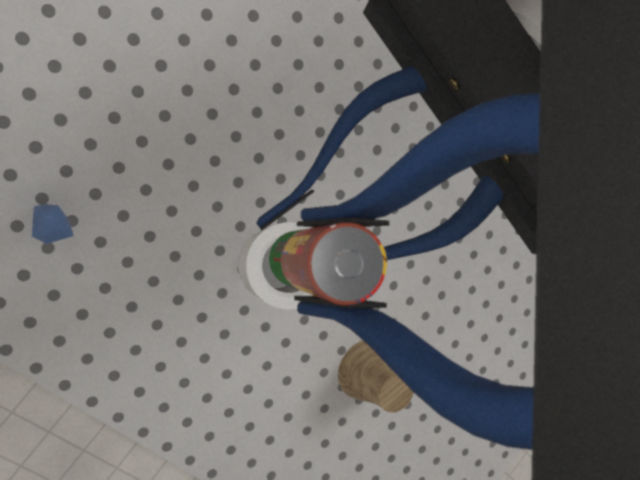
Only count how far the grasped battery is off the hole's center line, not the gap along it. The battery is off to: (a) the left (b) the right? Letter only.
a
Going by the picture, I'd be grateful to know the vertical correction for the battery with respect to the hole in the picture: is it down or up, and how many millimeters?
Down, 3 mm
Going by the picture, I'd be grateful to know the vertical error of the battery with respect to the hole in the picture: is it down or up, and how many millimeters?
Up, 3 mm
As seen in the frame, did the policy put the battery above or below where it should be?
Above
